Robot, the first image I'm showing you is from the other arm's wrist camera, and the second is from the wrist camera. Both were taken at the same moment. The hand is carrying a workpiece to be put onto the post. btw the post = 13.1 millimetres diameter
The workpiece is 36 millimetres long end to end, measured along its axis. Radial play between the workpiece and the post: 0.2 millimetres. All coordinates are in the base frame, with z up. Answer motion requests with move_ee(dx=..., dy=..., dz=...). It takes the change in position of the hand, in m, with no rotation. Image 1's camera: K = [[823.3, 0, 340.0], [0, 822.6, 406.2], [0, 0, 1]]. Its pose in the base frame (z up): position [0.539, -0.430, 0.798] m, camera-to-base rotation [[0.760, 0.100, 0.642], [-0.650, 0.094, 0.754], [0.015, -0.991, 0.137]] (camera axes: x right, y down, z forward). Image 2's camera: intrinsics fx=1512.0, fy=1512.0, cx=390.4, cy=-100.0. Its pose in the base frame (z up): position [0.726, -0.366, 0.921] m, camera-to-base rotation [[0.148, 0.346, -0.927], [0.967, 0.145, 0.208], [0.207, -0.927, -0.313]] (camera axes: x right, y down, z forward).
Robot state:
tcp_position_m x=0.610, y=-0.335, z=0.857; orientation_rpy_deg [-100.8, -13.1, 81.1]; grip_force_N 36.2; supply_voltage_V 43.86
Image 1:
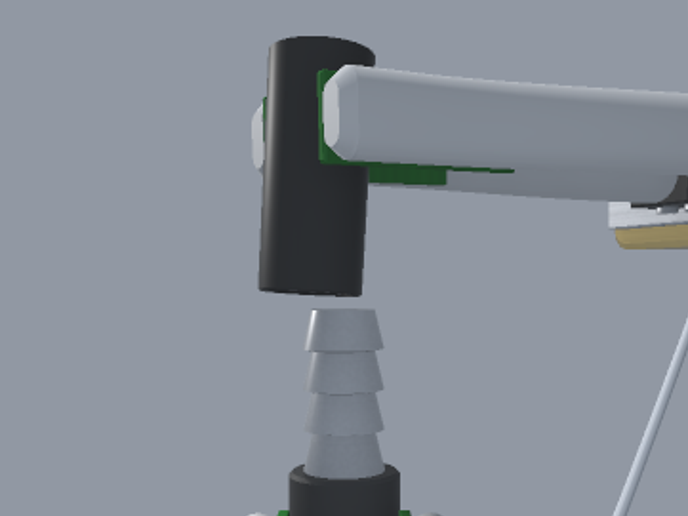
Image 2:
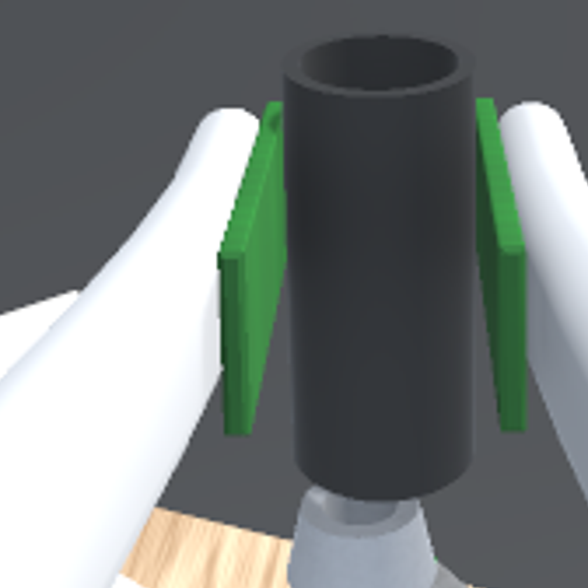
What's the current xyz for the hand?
x=0.610, y=-0.335, z=0.857

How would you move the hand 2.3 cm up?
move_ee(dx=0.000, dy=0.000, dz=0.023)

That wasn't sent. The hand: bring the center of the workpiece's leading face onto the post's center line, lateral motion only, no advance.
move_ee(dx=0.004, dy=-0.003, dz=0.000)
